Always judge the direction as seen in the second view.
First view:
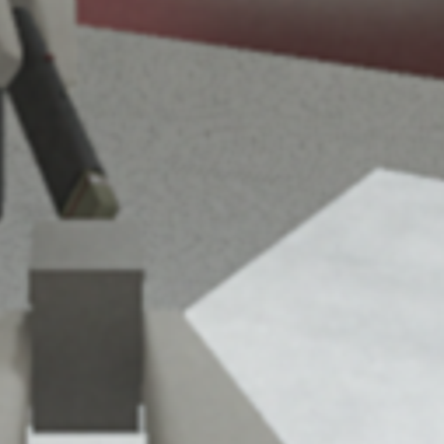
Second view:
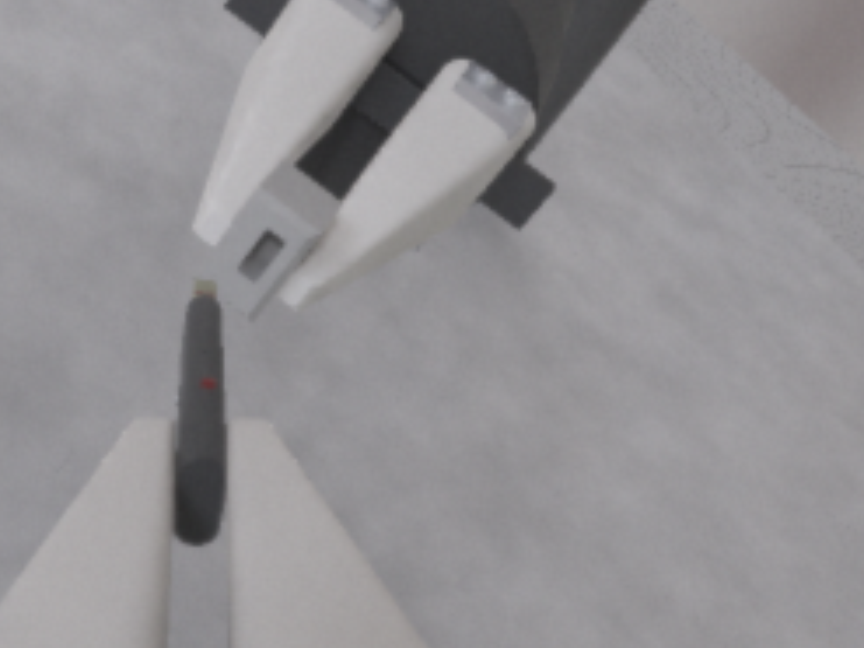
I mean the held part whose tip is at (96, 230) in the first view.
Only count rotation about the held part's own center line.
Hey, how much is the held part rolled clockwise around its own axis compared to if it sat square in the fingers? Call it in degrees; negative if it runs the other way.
8
